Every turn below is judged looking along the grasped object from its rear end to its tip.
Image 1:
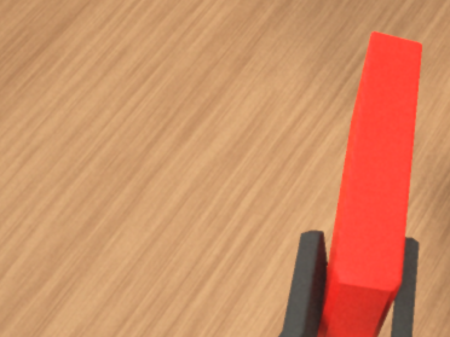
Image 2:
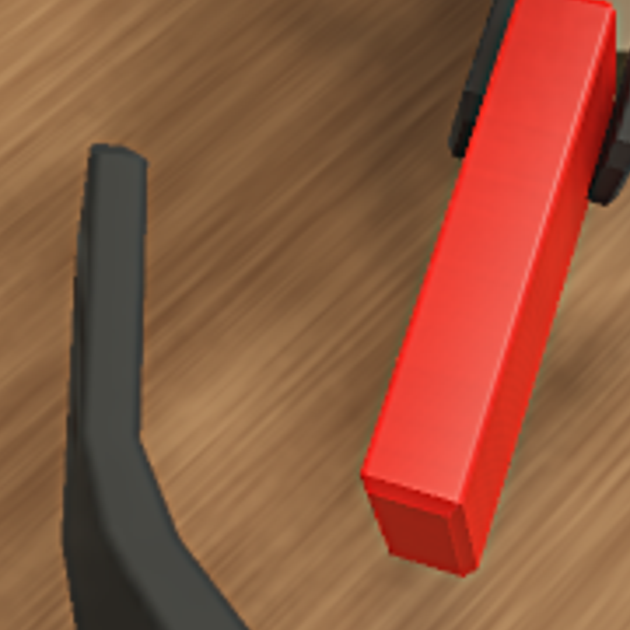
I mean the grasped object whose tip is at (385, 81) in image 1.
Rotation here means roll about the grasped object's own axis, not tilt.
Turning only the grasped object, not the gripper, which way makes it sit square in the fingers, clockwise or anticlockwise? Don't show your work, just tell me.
anticlockwise
